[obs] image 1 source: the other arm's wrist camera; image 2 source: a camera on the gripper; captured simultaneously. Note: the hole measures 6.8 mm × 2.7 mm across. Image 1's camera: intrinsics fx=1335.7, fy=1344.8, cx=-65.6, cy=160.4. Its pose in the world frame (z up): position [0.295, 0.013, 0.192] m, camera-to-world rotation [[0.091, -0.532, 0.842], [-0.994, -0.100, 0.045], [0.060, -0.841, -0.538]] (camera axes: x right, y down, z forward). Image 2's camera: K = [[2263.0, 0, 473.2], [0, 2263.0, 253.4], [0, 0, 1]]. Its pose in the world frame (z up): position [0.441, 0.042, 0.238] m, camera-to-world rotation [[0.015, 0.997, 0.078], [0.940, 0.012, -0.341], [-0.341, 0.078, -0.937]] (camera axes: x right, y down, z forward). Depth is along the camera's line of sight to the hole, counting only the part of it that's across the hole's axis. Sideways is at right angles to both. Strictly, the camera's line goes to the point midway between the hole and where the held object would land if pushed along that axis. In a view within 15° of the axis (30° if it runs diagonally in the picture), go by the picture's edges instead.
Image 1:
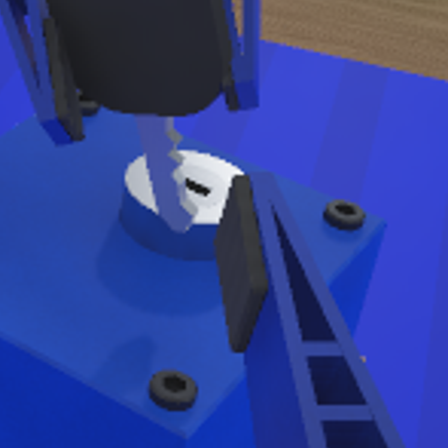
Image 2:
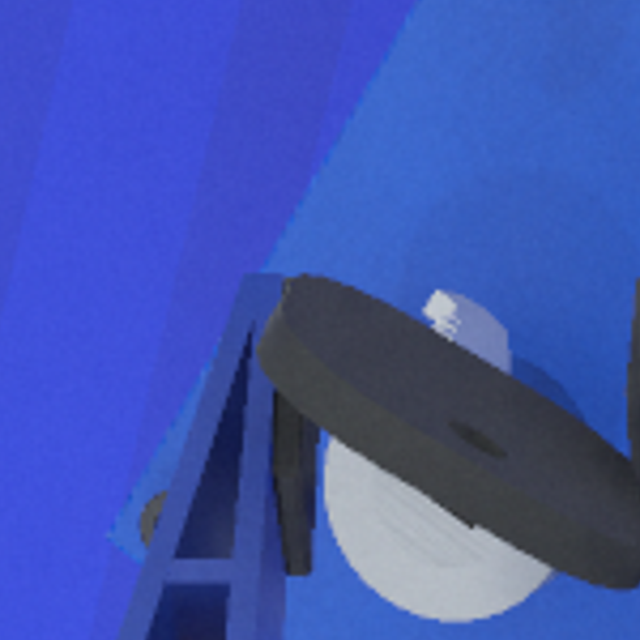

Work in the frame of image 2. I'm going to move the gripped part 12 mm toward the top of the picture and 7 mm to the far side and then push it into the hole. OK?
Not yet. That move goes the wrong way. Tilt the gripped part's rear end 13 degrees toward the top of the picture and 16 degrees to the far side, pivoting on its leading end. Shift the gripped part 12 mm toward the bottom of the picture and 7 mm to the far side. Then push it straight in.

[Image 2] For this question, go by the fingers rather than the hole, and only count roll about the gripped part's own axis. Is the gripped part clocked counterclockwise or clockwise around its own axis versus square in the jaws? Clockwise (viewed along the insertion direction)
Clockwise
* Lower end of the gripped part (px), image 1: [182, 228]
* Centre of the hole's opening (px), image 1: [190, 185]
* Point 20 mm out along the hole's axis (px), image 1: [212, 72]
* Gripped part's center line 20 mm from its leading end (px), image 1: [154, 105]
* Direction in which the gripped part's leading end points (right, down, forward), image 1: [0.27, 0.88, 0.40]
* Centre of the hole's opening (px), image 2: [445, 490]
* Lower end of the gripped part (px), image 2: [465, 312]
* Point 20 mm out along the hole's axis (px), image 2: [341, 542]
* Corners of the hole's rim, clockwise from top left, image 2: [419, 450], [490, 501], [472, 530], [401, 478]
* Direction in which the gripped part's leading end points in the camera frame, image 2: [0.00, -0.18, 0.98]
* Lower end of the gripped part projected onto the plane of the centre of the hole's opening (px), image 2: [471, 310]
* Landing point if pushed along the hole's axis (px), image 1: [180, 234]
